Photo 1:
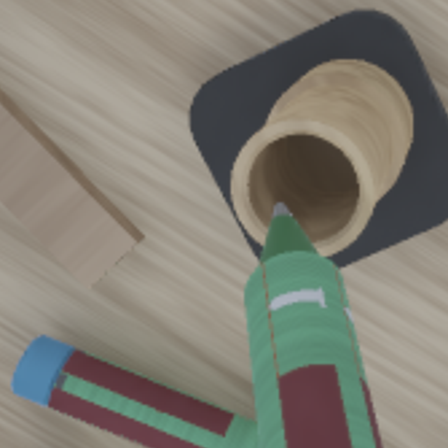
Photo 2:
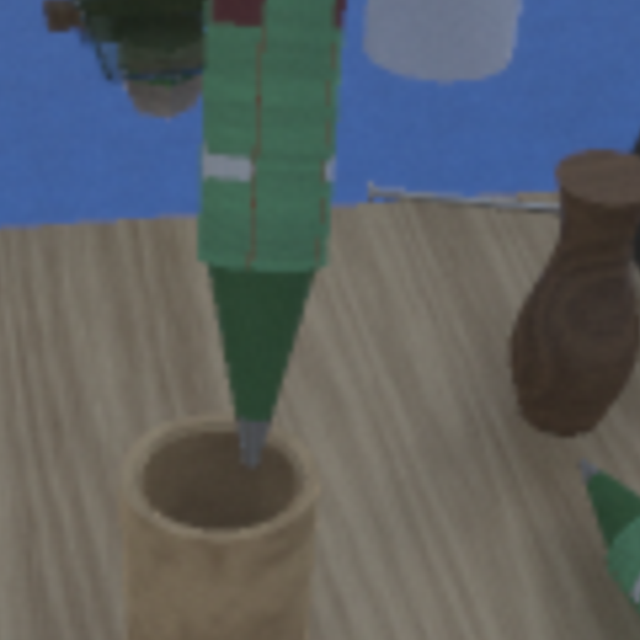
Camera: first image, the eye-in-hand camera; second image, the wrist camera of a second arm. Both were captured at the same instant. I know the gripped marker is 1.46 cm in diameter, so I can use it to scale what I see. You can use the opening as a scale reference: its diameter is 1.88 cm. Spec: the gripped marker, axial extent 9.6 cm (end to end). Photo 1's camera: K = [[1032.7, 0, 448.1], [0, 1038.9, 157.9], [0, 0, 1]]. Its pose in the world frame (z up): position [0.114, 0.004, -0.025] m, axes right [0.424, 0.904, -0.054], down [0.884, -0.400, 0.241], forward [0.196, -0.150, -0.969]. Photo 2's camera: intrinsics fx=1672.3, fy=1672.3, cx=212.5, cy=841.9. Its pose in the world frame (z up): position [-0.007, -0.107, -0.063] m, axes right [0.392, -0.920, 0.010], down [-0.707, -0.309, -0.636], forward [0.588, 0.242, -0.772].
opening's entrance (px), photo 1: (302, 190)
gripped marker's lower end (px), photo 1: (279, 205)
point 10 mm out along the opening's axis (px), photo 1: (290, 208)
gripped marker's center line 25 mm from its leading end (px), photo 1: (296, 301)
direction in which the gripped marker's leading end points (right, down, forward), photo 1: [-0.23, -0.51, 0.83]
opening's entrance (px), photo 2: (219, 474)
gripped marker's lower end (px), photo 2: (251, 465)
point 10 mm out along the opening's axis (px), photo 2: (220, 404)
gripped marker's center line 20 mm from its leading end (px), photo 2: (260, 288)
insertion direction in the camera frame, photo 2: [-0.01, 0.64, 0.77]
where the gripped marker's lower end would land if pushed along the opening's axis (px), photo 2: (250, 480)
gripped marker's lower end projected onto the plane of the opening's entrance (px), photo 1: (282, 201)

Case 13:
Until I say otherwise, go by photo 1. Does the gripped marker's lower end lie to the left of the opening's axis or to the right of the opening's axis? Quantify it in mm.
left, 3 mm

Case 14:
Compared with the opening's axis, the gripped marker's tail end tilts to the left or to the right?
right

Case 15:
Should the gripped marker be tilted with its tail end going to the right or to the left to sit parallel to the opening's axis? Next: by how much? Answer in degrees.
left, 16°

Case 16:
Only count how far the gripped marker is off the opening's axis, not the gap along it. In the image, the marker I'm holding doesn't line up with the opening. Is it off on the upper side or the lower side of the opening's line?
lower

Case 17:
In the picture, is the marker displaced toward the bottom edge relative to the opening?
Yes

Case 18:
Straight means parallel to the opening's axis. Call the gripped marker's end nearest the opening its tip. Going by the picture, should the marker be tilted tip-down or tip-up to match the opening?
tip-down
